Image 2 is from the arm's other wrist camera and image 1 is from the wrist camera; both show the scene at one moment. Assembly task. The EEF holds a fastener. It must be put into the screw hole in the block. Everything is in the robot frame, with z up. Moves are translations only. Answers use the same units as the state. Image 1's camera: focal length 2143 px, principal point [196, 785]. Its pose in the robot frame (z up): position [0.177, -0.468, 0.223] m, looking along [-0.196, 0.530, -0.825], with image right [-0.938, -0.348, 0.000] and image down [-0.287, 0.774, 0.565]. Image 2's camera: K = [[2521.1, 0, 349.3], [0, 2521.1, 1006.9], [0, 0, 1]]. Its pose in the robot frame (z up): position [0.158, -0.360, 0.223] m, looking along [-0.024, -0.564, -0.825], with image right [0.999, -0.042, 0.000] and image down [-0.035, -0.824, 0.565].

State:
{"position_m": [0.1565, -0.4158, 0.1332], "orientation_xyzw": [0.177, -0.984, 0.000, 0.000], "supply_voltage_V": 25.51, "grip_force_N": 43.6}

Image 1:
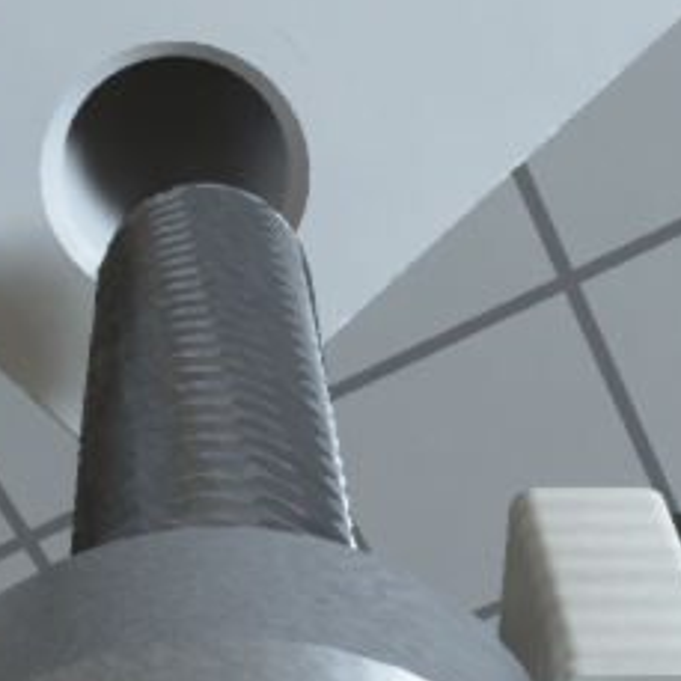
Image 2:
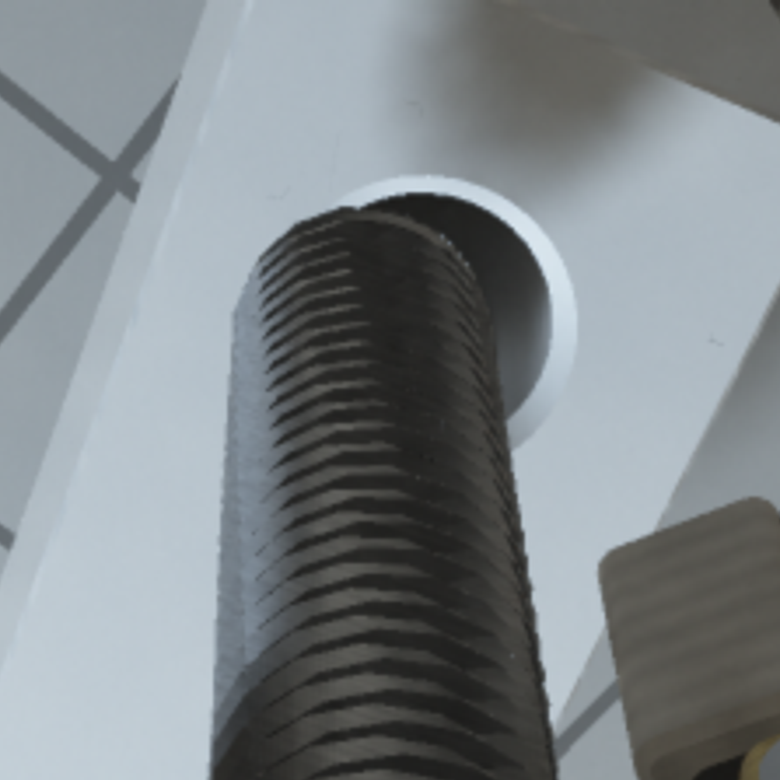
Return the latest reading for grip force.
43.6 N
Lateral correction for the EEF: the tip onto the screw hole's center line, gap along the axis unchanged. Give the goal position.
[0.1602, -0.4196, 0.1332]
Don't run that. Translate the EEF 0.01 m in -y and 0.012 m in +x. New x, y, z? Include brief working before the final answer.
Now at [0.1565, -0.4158, 0.1332]
Move by [0.0120, -0.0100, 0.0000]
x: 0.1565 + 0.0120 = 0.1685
y: -0.4158 - 0.0100 = -0.4258
z: 0.1332 + 0.0000 = 0.1332
Answer: [0.1685, -0.4258, 0.1332]
